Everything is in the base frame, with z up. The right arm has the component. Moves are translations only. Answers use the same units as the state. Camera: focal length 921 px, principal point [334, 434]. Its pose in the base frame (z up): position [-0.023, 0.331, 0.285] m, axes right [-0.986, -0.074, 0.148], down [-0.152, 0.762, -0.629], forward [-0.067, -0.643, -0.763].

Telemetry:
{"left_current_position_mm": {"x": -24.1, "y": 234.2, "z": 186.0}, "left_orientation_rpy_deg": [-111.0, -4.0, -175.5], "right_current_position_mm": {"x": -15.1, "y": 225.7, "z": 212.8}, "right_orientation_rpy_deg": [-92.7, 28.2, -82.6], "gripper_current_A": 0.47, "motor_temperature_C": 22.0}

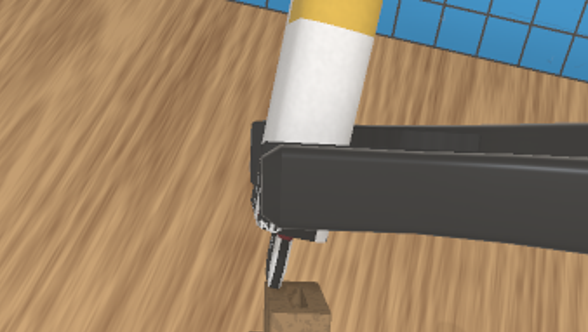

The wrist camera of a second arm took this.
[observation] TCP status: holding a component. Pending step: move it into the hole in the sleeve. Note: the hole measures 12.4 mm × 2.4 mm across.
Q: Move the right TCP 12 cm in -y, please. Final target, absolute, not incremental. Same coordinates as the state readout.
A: {"x": -15.1, "y": 105.7, "z": 212.8}
